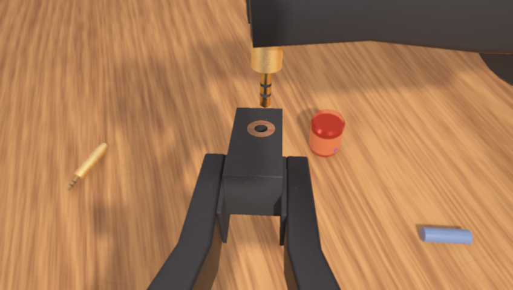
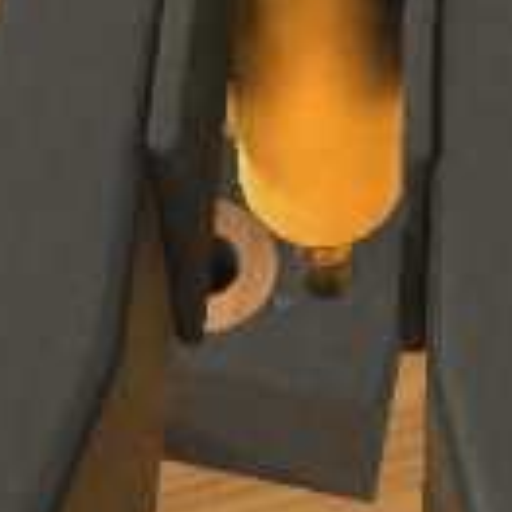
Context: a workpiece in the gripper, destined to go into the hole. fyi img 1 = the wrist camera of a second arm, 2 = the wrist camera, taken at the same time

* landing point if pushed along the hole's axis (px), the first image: [264, 114]
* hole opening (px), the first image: [261, 128]
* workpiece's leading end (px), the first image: [264, 105]
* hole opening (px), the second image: [206, 264]
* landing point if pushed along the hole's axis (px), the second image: [325, 302]
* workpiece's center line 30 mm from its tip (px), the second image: [316, 21]

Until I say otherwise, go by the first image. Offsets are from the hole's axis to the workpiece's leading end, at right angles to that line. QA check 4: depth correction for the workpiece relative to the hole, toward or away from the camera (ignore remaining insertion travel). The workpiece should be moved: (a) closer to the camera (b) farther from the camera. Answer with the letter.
a
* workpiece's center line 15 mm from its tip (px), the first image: [266, 63]
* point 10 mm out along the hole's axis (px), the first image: [261, 101]
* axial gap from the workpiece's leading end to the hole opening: 3.6 mm

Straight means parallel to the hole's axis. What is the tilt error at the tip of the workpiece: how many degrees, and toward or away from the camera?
1.5° away from the camera

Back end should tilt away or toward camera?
away

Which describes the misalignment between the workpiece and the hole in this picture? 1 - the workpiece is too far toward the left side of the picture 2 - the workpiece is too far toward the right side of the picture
2

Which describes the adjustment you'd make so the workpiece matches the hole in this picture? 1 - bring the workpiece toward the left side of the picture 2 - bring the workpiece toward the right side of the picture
1
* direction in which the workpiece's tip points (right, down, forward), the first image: [-0.02, 0.77, 0.64]
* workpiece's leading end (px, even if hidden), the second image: [326, 276]

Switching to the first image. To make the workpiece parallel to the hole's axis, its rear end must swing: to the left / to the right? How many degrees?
left, 1.4°

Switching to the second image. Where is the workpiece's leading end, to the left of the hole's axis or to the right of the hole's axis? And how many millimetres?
right, 7.4 mm

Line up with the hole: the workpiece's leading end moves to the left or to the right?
left
